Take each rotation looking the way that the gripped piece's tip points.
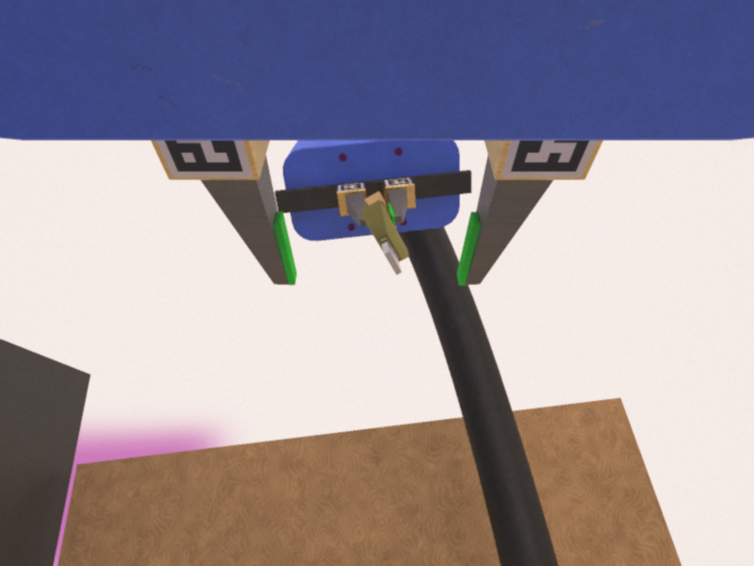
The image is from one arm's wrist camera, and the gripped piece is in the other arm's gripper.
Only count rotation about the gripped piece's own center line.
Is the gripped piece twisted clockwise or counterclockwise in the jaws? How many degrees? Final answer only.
Clockwise, 24°
